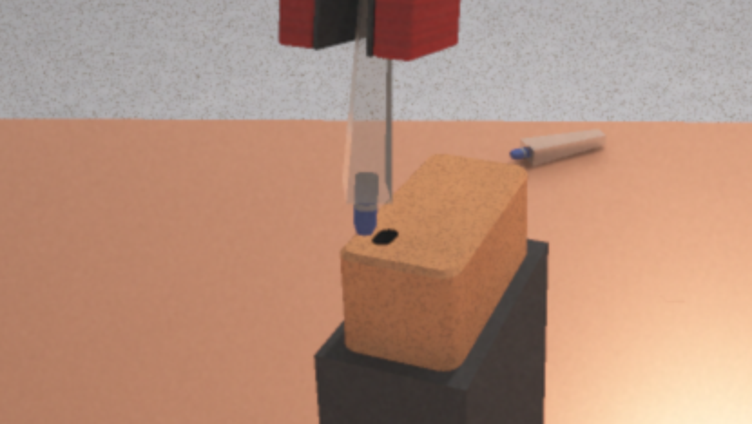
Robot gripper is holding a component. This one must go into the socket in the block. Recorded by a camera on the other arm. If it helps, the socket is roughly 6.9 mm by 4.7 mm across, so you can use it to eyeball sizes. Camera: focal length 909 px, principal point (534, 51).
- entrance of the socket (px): (385, 237)
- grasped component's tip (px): (364, 231)
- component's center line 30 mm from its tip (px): (371, 83)
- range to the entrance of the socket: 19.5 cm
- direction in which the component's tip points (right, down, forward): [-0.07, 0.98, 0.16]
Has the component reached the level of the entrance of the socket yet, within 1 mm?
no
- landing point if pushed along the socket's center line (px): (365, 255)
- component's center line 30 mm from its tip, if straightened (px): (357, 91)
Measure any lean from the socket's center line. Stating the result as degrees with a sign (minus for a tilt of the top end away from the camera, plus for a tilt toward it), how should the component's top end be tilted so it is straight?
+9°
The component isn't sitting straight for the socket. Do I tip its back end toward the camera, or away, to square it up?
Toward
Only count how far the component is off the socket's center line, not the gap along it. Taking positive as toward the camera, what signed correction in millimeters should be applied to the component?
-6.5 mm
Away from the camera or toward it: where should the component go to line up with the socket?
Away from it
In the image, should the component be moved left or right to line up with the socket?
Right
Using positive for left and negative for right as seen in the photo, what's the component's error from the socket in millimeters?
+4.1 mm
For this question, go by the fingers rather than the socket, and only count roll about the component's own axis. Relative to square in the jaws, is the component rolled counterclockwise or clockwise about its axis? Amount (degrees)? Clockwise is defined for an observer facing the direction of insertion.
counterclockwise, 31 deg
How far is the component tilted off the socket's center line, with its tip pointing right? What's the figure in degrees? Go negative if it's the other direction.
-5
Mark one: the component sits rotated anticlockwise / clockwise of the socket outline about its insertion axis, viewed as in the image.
anticlockwise
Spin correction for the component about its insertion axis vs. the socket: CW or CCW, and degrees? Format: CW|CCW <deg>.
CW 31
